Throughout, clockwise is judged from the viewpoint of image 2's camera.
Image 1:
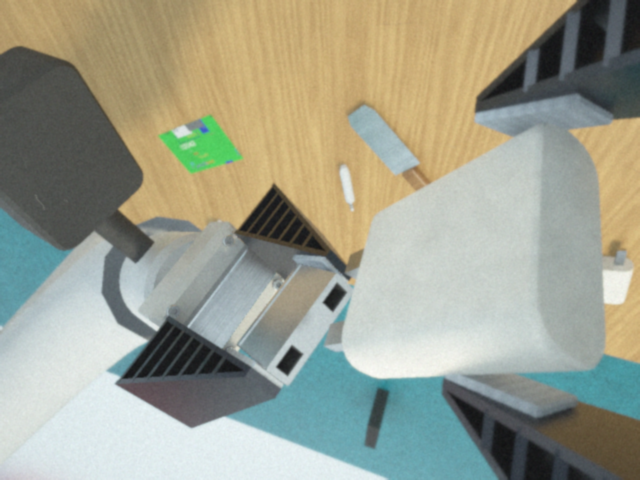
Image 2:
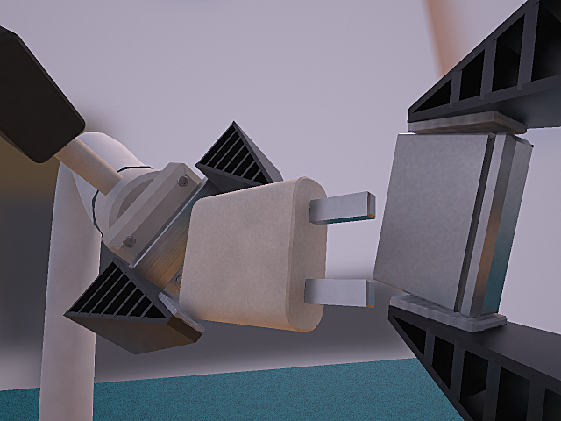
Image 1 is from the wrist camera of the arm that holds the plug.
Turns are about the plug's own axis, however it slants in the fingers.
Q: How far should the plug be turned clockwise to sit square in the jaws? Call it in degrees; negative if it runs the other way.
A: 24
